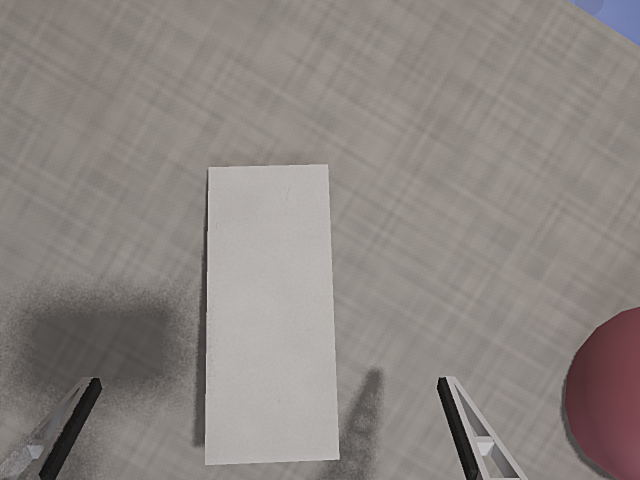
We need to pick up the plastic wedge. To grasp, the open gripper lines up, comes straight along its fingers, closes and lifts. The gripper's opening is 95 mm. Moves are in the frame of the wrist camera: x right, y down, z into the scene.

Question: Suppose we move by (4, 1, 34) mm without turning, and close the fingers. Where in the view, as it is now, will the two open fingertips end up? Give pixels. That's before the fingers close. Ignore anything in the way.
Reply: (157, 356) and (423, 356)

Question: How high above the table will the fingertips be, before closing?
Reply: 6 mm

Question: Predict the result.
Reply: It's held firmly, and lifts cleanly.

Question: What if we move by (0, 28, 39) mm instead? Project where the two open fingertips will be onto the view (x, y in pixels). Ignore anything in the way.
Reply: (152, 425) and (410, 424)

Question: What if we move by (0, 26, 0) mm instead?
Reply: (101, 473) and (437, 470)
